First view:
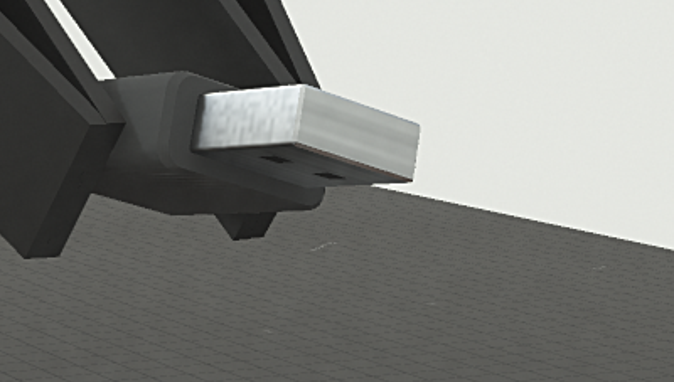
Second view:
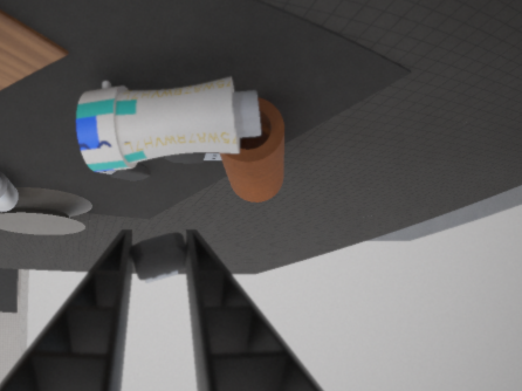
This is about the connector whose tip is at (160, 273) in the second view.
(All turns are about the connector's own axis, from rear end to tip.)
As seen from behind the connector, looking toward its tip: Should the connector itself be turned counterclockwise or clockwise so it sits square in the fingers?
Clockwise
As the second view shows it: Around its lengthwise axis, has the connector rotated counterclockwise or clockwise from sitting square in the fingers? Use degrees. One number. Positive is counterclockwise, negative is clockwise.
+16
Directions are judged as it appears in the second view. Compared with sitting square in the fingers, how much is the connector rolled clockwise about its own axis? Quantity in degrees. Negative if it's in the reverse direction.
-16
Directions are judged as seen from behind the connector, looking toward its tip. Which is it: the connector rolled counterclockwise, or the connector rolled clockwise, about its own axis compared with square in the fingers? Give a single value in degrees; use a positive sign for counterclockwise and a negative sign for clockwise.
+16
